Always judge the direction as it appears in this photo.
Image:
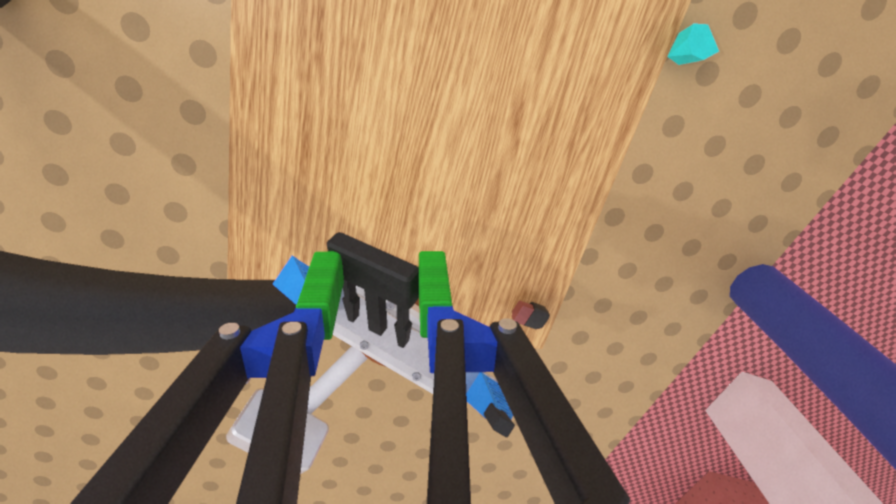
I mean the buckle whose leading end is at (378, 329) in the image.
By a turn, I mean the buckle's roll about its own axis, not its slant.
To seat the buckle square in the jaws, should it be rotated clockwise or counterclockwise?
Counterclockwise
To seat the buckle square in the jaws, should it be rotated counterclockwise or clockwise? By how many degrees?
32° counterclockwise
